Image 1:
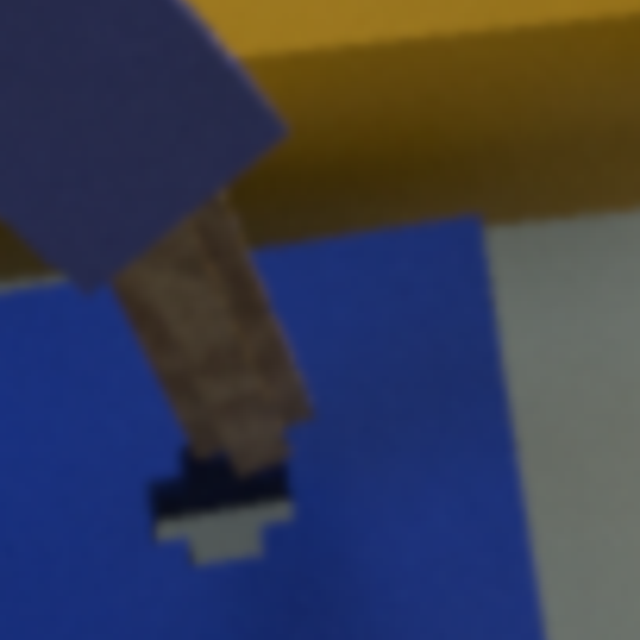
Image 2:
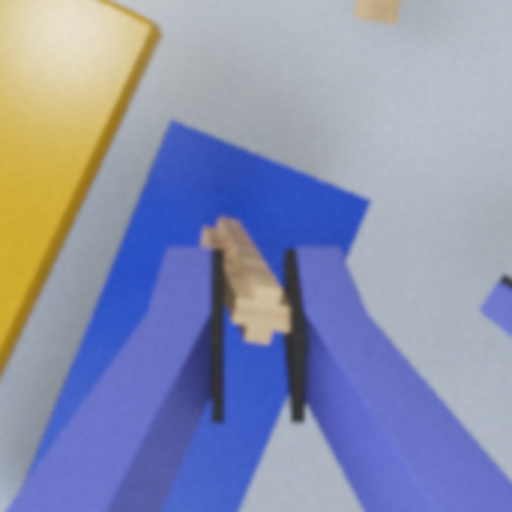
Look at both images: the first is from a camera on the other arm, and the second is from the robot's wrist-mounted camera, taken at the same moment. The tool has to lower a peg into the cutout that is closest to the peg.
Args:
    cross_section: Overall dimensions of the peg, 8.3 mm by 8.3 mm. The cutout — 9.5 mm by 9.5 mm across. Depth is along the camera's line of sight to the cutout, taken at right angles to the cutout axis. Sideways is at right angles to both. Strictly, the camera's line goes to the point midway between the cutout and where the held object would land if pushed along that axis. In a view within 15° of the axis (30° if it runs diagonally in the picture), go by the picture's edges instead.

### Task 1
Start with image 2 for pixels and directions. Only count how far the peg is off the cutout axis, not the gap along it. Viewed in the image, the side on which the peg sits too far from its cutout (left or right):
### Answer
Left
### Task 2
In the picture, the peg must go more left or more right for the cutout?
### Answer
More right
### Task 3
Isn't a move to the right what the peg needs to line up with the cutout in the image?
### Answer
Yes
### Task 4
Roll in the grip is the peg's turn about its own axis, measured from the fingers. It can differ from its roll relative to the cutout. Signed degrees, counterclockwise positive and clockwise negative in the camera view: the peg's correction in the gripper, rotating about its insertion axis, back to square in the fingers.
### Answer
12°
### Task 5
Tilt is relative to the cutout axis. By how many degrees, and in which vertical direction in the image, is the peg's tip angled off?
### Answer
2° up
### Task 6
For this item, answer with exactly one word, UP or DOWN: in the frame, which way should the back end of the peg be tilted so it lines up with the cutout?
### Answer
UP
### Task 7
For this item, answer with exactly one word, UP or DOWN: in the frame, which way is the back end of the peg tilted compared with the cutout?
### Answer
DOWN
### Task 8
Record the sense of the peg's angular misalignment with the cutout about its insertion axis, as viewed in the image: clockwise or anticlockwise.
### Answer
anticlockwise
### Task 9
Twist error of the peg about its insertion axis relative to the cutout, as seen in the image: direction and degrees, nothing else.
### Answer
counterclockwise 10°
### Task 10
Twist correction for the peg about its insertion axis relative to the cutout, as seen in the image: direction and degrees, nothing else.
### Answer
clockwise 10°
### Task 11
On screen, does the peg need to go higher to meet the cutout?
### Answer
No
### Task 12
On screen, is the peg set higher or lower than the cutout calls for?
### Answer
higher
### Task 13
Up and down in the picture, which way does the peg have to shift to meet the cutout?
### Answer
Down
